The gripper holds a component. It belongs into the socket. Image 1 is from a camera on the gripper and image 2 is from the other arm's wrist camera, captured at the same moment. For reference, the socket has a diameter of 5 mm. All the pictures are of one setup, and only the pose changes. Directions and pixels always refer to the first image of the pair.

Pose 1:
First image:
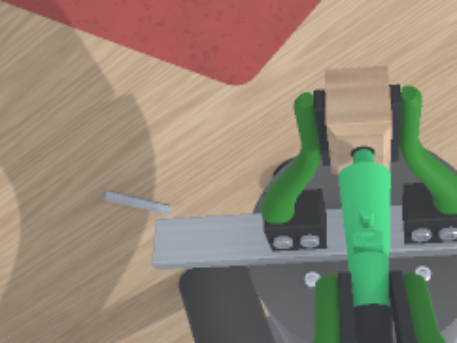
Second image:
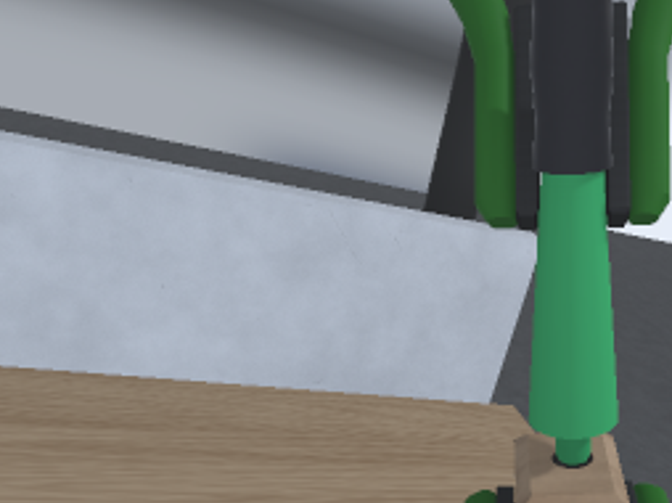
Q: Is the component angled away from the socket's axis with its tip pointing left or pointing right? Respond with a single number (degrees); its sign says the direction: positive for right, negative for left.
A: 0.2

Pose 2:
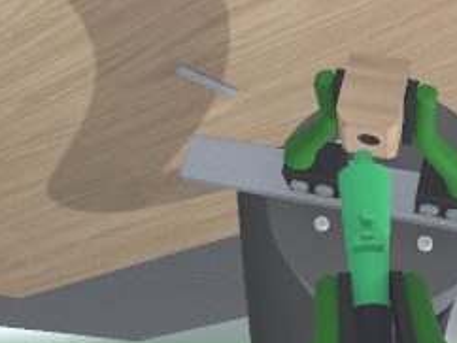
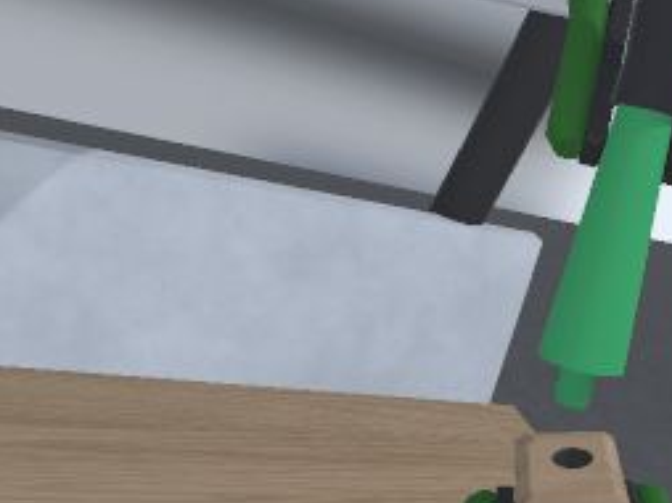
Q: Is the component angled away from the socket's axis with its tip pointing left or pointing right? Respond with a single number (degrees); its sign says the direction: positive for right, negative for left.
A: -13.6

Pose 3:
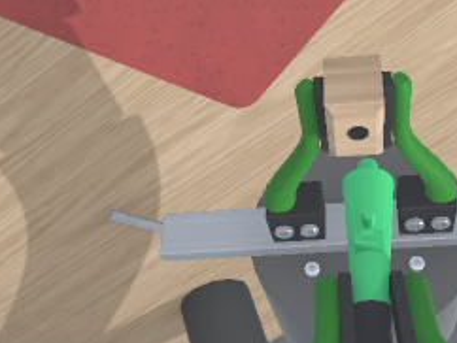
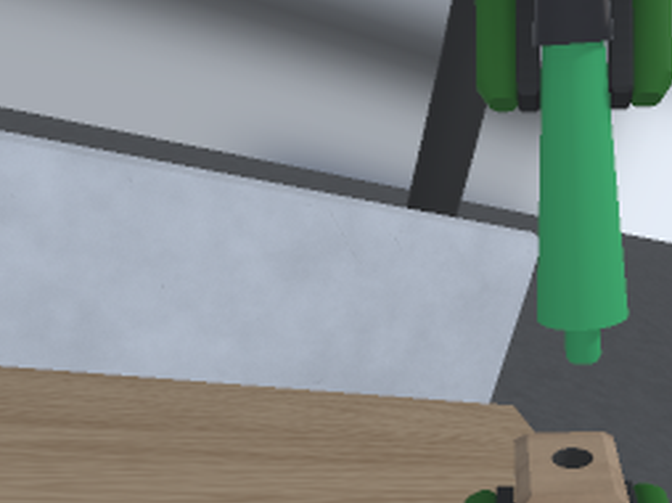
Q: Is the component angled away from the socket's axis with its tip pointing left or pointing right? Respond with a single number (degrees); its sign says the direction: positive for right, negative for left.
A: 1.9

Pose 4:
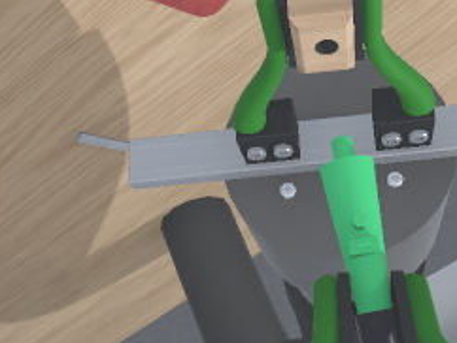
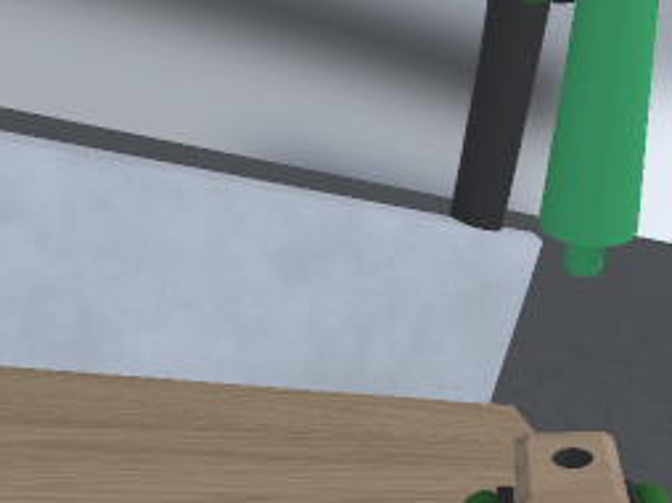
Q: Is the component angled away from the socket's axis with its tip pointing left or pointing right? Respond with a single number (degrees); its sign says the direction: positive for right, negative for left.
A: -5.4

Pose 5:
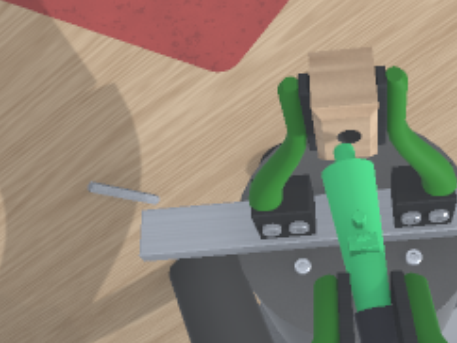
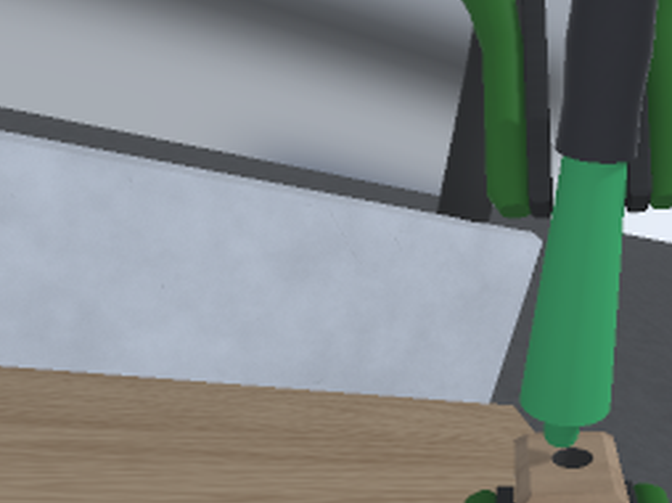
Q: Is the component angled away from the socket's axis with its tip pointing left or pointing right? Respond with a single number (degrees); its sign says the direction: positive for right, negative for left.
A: -5.8

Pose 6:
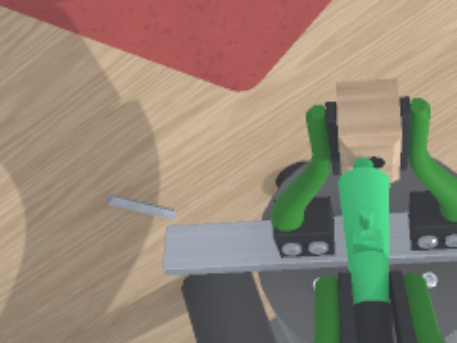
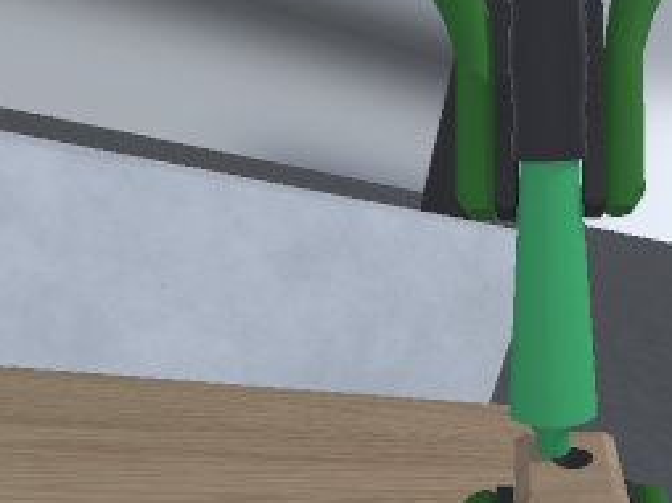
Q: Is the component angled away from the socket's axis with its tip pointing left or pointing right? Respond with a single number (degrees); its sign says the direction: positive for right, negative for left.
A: -0.3
